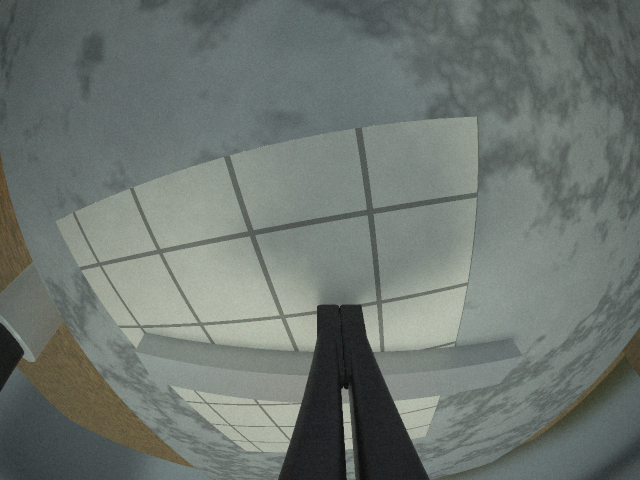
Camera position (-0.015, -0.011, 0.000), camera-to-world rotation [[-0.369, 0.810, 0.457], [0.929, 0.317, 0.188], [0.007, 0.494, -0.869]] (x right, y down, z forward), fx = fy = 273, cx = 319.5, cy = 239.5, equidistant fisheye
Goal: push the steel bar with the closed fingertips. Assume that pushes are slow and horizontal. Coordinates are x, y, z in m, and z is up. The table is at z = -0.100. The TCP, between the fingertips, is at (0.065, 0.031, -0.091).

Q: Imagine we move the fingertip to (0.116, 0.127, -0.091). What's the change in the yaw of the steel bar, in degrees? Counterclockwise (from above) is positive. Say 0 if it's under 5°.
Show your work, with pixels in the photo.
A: The push goes from (338, 313) to (430, 387).
In the photo, it goes mostly right.
The center of mass is at (338, 379).
The push's line passes above the center of mass.
Pushing right, above the center of mass, turns it clockwise.
Answer: -17

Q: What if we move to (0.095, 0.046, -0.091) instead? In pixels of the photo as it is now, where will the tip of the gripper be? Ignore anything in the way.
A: (342, 355)

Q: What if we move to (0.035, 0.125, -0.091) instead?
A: (507, 308)
